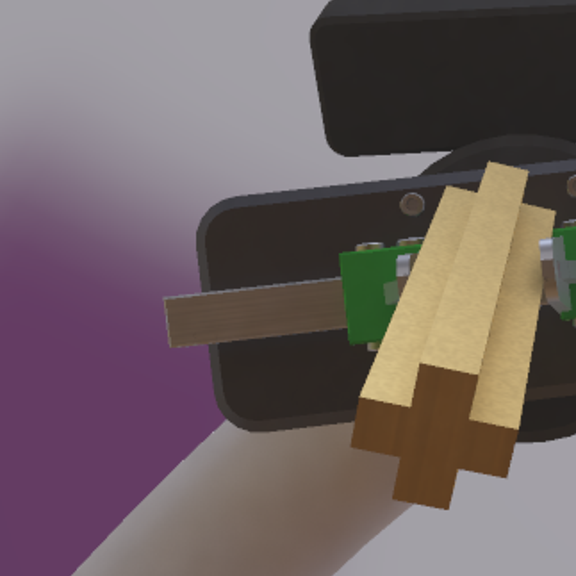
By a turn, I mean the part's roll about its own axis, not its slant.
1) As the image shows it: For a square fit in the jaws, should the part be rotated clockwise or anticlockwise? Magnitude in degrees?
Anticlockwise, 20 degrees
